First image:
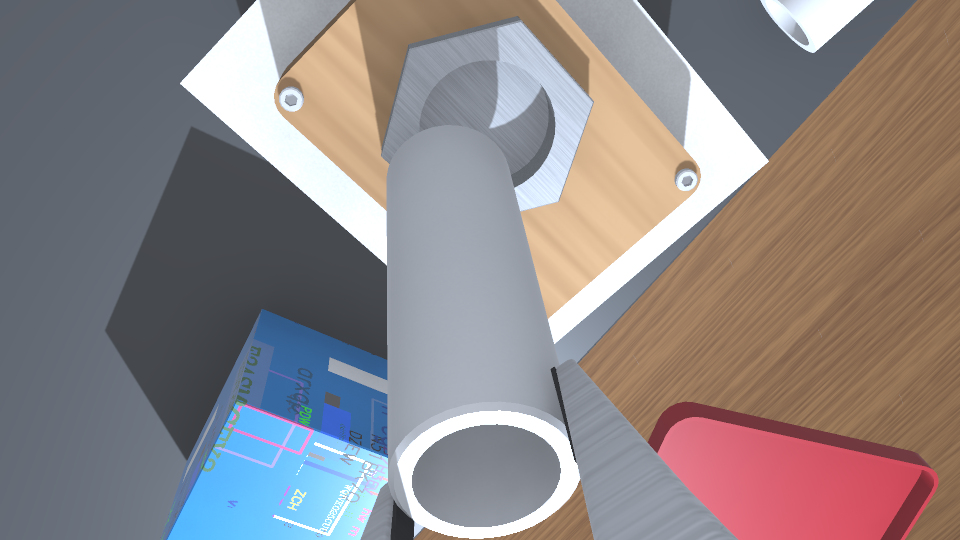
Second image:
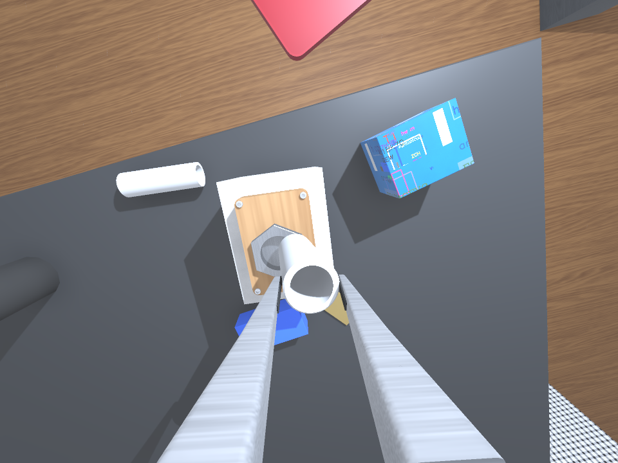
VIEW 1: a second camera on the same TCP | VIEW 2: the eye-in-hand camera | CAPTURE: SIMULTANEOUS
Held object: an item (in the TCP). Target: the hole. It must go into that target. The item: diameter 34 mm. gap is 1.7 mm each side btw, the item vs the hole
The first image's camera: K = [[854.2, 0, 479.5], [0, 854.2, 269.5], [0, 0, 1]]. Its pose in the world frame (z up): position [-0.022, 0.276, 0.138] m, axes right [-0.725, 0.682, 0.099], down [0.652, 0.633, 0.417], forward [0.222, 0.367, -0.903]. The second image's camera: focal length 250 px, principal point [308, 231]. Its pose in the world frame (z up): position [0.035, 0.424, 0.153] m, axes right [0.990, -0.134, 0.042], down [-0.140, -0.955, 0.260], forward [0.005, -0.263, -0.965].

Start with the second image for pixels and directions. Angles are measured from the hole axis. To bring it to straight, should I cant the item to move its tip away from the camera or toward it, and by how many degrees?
Tip toward the camera, 9°
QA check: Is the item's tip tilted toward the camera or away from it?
The tip is tilted 9° away from the camera.
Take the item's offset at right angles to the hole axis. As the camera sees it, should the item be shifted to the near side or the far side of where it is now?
the far side
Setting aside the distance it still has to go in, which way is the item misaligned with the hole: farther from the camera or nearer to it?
Nearer
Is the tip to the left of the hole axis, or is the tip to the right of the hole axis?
Right
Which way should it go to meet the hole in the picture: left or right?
Left
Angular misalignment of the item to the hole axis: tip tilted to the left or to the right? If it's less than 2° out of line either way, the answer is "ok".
Left
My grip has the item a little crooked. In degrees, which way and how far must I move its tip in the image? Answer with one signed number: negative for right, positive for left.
-5°
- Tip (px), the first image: [448, 182]
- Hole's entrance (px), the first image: [487, 129]
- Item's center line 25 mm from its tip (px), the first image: [454, 230]
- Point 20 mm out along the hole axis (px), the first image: [496, 150]
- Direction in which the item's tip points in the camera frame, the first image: [-0.09, -0.57, 0.82]
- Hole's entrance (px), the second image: [278, 253]
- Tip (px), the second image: [295, 250]
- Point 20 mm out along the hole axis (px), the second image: [277, 260]
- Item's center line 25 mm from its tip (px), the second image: [297, 256]
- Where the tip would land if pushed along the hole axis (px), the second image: [295, 249]
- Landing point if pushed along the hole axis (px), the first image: [447, 177]
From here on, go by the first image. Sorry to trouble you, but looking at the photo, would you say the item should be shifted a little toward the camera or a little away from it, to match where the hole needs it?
toward
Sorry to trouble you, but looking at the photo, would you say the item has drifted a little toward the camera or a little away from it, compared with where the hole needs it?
away
